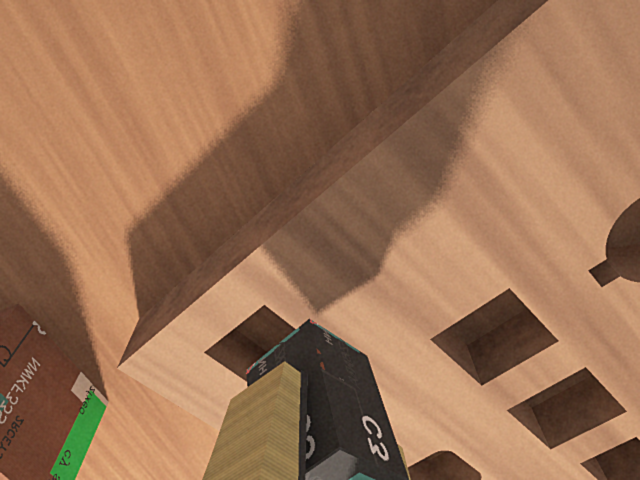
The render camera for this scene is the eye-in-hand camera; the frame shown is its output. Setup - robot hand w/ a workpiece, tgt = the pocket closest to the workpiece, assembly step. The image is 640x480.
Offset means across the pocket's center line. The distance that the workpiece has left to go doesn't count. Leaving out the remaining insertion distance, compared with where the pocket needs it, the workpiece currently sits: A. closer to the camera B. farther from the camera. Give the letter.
A
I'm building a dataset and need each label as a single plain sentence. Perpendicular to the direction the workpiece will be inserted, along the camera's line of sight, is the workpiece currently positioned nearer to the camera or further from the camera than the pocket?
It is positioned nearer to the camera.
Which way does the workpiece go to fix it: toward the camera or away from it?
Away from the camera, 9.0 mm.
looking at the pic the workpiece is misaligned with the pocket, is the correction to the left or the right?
to the left
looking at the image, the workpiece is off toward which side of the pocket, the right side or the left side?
the right side
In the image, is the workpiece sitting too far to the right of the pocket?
Yes
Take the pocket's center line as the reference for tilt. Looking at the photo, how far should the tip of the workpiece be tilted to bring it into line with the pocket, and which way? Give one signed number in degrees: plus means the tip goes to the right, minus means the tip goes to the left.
10°
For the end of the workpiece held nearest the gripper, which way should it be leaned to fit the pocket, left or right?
left
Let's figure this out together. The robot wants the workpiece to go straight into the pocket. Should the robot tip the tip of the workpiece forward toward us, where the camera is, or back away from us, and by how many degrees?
Back away from us, 3 degrees.
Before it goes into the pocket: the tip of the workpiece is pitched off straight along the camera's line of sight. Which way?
Toward the lens
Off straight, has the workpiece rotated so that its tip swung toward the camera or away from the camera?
Toward the camera
